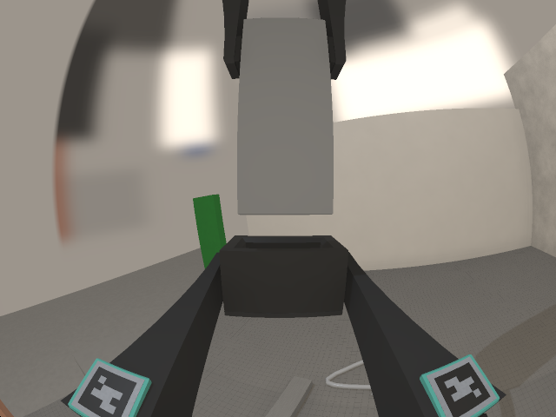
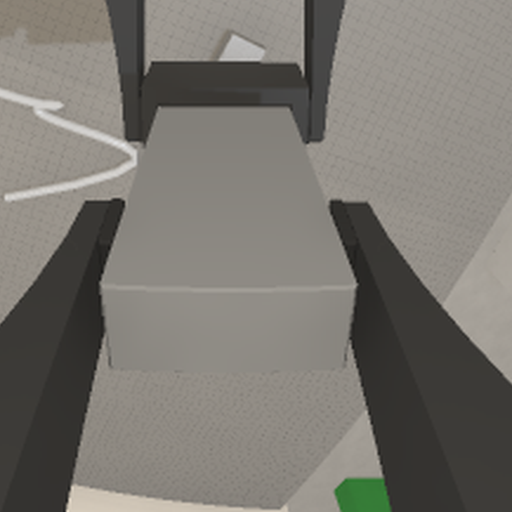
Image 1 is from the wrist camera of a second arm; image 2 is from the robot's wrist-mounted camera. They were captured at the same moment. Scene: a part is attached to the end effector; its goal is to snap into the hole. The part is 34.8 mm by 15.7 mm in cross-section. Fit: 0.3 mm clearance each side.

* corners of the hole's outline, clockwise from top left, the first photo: (245, 238), (320, 238), (327, 246), (239, 246)
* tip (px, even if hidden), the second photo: (223, 134)
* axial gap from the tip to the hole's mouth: 13.9 mm
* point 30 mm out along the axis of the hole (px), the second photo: (225, 182)
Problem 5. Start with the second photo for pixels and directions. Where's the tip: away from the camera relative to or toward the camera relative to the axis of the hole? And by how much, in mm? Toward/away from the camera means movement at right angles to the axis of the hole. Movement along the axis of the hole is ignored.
toward, 6.3 mm
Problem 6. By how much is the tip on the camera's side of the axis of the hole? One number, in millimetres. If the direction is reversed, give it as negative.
6.3
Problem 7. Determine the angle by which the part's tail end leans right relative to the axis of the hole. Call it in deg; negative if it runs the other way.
0
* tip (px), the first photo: (285, 211)
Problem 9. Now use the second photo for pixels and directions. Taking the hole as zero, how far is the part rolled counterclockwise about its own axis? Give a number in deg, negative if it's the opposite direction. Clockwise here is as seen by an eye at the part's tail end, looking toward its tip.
0
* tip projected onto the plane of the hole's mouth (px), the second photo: (223, 116)
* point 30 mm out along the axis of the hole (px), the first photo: (283, 172)
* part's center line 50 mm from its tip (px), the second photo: (225, 221)
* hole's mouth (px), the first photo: (283, 242)
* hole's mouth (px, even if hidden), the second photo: (224, 135)
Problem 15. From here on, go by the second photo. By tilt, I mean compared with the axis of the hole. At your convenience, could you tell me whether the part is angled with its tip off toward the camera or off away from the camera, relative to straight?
Away
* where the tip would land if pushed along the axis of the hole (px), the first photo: (284, 246)
